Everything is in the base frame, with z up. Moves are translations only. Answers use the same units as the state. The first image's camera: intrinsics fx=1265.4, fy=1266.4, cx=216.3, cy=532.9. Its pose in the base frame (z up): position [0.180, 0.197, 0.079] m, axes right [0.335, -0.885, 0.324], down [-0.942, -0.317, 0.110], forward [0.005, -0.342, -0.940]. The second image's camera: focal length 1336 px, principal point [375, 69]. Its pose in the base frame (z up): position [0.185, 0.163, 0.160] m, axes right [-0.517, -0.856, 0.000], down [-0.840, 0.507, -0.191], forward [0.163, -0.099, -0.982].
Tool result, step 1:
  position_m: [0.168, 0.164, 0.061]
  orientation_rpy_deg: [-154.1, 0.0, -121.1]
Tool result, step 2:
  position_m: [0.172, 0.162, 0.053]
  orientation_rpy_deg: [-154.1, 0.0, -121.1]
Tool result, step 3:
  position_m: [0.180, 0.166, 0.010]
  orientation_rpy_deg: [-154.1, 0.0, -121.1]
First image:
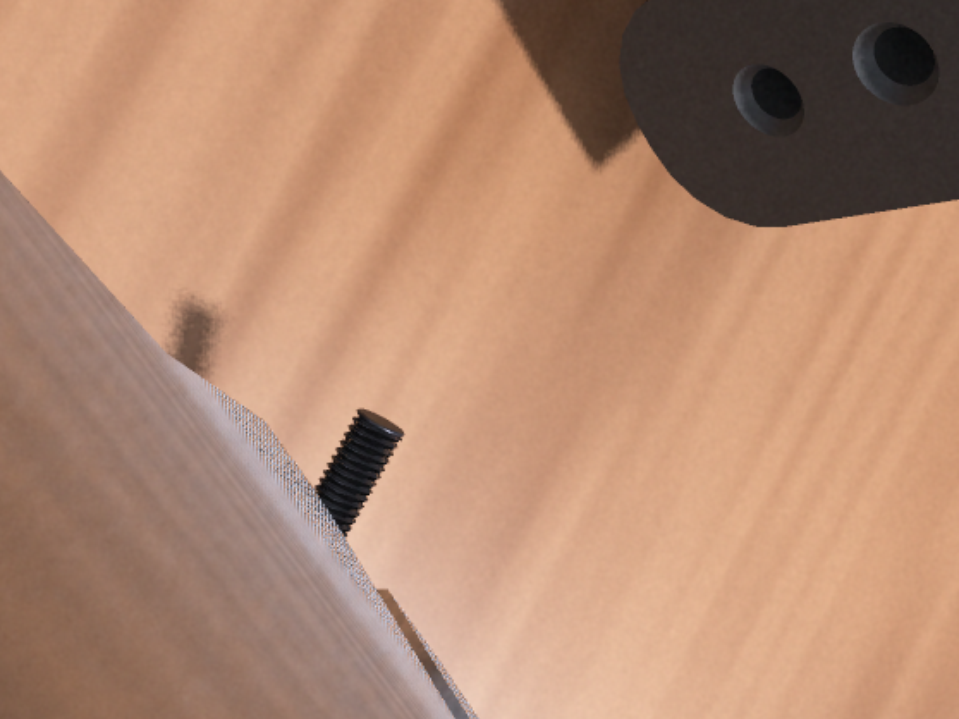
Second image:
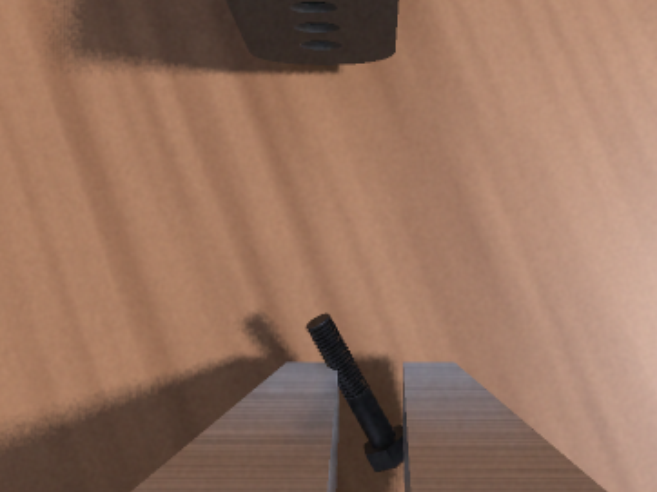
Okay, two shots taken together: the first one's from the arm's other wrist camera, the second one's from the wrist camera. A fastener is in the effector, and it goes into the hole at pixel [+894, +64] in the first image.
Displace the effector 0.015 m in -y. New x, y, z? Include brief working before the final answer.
Now at [0.180, 0.166, 0.010]
Move by [0.000, -0.015, 0.000]
x: 0.180 + 0.000 = 0.180
y: 0.166 - 0.015 = 0.151
z: 0.010 + 0.000 = 0.010
=> [0.180, 0.151, 0.010]

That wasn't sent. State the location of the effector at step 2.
[0.172, 0.162, 0.053]
